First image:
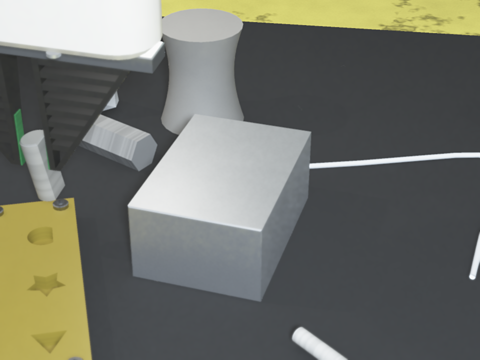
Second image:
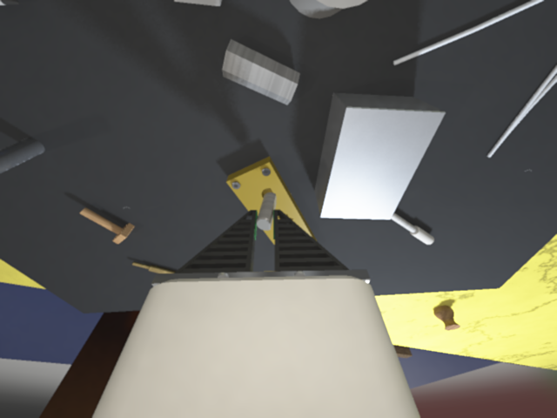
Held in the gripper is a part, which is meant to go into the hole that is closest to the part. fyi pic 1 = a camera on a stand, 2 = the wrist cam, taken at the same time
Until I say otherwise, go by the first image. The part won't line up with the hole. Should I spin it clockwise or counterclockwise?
Spin it 26° counterclockwise.
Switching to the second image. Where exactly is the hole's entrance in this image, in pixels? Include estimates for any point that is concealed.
(269, 194)
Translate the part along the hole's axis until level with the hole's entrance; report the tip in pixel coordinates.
(272, 186)
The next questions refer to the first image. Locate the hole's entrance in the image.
(43, 235)
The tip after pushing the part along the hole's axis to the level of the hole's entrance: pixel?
(56, 225)
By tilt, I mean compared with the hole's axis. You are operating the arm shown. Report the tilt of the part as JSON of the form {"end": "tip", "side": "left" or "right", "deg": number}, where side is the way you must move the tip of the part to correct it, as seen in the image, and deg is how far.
{"end": "tip", "side": "left", "deg": 10}
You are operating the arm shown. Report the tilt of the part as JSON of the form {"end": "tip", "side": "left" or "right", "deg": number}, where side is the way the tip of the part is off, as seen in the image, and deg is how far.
{"end": "tip", "side": "right", "deg": 10}
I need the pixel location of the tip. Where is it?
(53, 193)
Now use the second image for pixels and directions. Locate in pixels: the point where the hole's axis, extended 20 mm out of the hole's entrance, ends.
(268, 210)
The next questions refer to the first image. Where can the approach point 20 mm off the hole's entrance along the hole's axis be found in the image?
(37, 193)
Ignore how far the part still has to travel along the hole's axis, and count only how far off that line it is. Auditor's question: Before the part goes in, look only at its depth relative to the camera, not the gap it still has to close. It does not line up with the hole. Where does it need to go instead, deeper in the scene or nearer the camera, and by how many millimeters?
Nearer the camera, 6 mm
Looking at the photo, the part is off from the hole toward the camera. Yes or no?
No
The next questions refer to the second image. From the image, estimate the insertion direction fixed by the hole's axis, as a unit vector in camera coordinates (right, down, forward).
[-0.01, -0.64, 0.77]
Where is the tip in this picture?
(271, 198)
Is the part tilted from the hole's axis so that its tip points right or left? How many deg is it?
right, 9 degrees
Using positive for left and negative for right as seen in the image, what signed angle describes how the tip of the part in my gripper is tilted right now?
-9°
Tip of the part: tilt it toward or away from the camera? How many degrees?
Away, 5°
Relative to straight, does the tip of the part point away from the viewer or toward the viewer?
toward
